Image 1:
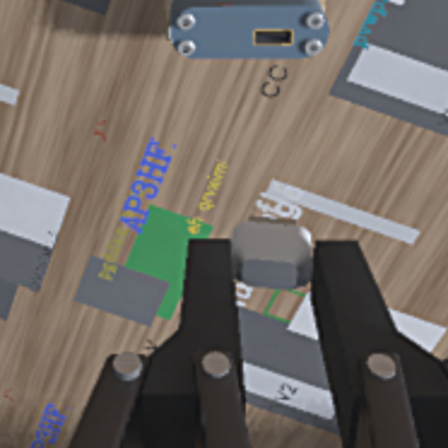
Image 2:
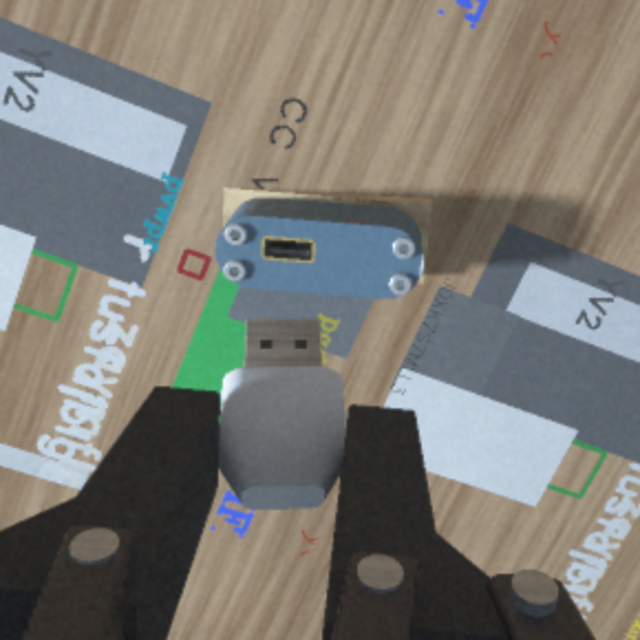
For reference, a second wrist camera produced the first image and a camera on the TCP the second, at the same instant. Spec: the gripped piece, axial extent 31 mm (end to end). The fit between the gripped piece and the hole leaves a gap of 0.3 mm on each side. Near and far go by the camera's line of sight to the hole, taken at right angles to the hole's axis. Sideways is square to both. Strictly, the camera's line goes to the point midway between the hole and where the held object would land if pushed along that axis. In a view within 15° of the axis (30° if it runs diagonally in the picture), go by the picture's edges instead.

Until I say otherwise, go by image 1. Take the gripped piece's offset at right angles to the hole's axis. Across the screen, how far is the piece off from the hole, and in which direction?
11 mm to the left
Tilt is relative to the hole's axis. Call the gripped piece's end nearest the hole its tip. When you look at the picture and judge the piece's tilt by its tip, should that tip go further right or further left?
The tip should go further left.
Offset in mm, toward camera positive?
-12 mm
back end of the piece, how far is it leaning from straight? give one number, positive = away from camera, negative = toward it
-24°
